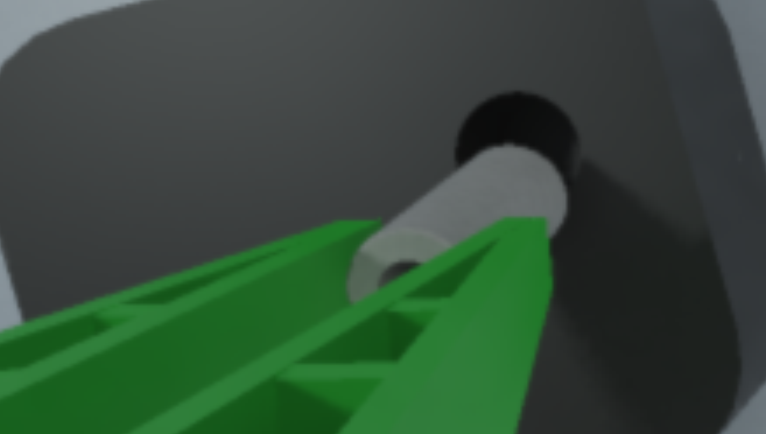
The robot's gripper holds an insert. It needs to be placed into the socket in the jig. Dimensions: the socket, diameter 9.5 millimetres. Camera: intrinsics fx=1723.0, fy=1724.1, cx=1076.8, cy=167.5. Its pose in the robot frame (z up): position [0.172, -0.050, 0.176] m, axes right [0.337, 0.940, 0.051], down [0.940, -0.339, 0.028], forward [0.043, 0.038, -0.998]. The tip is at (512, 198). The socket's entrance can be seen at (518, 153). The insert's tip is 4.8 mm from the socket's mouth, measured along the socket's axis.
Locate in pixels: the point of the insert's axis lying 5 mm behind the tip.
(491, 216)

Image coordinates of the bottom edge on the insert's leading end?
(522, 249)

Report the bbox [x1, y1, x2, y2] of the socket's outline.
[455, 92, 580, 215]

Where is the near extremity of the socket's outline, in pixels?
(580, 146)

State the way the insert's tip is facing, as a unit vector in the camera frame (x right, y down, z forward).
[-0.03, -0.25, 0.97]

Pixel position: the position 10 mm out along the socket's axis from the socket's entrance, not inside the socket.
(479, 156)

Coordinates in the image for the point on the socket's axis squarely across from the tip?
(500, 154)

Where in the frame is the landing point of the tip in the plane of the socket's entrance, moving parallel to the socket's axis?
(529, 195)

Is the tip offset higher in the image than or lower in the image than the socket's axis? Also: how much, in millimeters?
Lower, 3 mm

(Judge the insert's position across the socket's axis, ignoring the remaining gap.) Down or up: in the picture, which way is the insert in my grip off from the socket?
down

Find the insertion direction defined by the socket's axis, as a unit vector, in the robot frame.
[0.00, 0.00, -1.00]

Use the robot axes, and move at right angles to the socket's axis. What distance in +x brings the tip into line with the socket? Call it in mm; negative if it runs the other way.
-3

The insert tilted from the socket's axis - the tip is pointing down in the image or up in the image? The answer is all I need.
Up

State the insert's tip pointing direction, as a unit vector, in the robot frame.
[-0.20, 0.10, -0.98]

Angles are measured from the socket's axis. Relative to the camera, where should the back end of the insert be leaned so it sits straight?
Toward the camera

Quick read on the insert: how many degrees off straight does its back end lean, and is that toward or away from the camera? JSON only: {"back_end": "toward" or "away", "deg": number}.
{"back_end": "away", "deg": 3}
